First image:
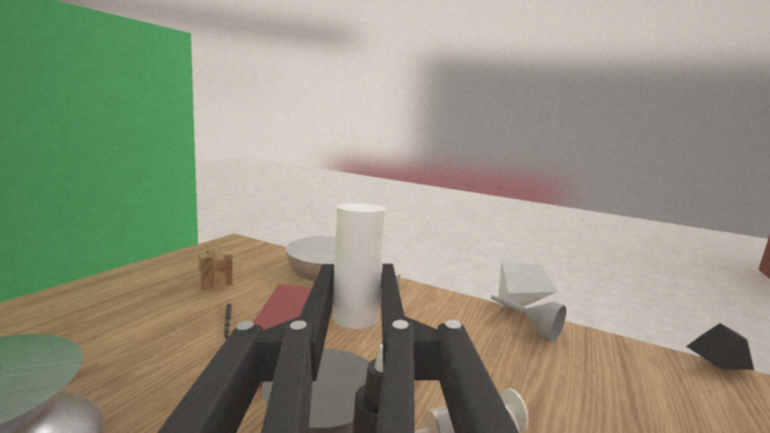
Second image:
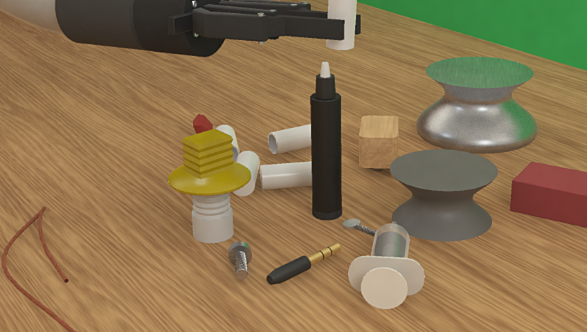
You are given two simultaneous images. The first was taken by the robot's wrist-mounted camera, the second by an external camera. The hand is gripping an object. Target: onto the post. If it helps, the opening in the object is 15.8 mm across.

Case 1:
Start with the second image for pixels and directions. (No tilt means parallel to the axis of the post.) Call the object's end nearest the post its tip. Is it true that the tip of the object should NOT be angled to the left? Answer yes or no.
yes

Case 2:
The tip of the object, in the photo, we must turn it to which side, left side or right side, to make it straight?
right

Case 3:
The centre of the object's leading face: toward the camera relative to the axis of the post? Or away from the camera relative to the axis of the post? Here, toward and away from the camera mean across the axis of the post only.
away

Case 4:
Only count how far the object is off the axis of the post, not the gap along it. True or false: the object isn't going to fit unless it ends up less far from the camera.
True

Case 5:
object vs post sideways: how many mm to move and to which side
10.2 mm, left

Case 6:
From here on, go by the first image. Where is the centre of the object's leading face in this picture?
(355, 318)

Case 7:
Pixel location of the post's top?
(385, 346)

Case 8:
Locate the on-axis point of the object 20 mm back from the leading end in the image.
(358, 271)

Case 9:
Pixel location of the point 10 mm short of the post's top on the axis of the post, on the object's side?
(387, 323)

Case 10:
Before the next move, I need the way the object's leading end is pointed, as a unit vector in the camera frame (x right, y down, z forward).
[-0.06, 0.98, 0.18]

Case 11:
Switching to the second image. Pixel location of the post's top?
(325, 62)

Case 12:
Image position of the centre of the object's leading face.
(340, 46)

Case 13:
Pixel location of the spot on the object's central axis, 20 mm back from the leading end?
(341, 17)

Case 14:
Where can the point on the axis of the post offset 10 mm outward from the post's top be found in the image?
(324, 48)

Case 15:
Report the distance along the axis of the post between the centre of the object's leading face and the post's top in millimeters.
8.8 mm

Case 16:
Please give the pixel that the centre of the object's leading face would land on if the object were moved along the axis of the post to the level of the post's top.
(340, 58)

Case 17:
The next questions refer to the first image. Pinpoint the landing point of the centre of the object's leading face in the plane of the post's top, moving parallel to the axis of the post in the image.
(354, 337)

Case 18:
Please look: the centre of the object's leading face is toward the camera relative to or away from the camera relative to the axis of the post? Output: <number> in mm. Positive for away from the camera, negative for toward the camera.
+4.4

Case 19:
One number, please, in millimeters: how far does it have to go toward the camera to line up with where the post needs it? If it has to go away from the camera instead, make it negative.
+4.4 mm
